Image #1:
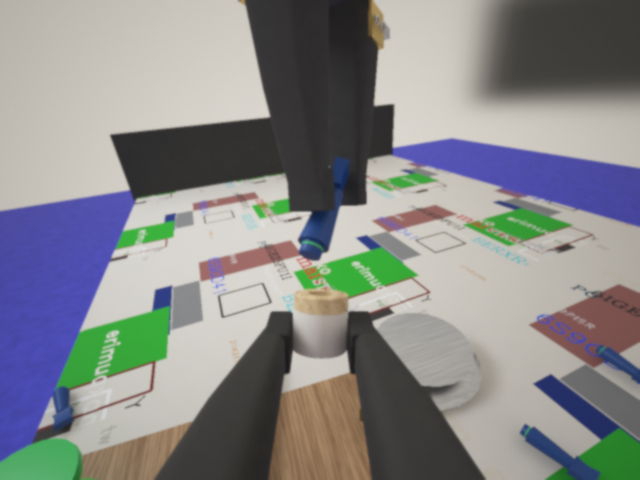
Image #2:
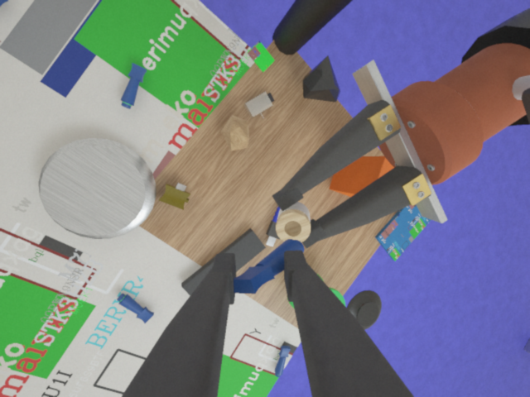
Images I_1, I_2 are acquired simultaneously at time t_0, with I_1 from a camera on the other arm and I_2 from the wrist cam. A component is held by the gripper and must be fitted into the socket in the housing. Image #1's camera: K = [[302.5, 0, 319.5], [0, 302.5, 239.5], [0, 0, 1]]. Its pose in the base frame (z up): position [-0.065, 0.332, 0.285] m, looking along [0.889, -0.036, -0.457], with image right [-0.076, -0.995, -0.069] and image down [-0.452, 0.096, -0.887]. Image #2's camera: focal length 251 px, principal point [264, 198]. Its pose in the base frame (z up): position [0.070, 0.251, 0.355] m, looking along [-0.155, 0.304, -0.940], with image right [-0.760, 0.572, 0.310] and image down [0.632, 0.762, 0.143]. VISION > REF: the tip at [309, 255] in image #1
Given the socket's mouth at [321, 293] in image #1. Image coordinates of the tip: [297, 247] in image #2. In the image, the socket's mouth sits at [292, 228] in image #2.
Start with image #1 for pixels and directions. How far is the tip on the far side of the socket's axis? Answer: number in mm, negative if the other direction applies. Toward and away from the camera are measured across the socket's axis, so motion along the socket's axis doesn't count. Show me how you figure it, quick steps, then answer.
Image #1: tip at [309, 255], socket at [321, 293]
Image #2: tip at [297, 247], socket at [292, 228]
Let g be the gap along the axis, d the offset away from image #1's camera, and s the offset to the right in image #1
s ≈ -6.0 mm
In image #1 it looks 15.9 mm out along the axis: 0.98 g + 0.18 d = 15.9
In image #2 it looks 3.8 mm across the axis (right is positive): -0.81 d - 0.58 s = 3.8
Solving: g = 16.3 mm, d = -0.4 mm
So: -0.4

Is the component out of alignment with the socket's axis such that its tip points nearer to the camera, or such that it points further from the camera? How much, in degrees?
26° nearer

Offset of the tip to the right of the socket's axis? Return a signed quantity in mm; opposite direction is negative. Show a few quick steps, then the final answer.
Tip at [309, 255], socket at [321, 293]
Gap along the axis ≈ 16.2 mm
Pushed straight in, it lands at [307, 293]
Its miss has a component of 13.8 px to the left
Scale that way ≈ 2.29 px/mm
Offset = 13.8 / 2.29 = 6.0 mm
So: -6.0

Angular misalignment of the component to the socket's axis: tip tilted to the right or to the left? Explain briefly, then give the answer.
Tip at [309, 255]
50 mm back along its center line: [341, 169]
If it were straight, that would be at [313, 141]
The difference has a component of 30.4 px to the right
At about 2.12 px/mm, that's 30.4 / 2.12 = 14.3 mm
Its rear end leans asin(14.3 / 50) = 17° that way, so its tip points to the left
So: Left
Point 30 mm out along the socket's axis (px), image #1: [324, 224]
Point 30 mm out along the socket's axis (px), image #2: [290, 250]
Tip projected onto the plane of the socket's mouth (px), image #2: [297, 235]
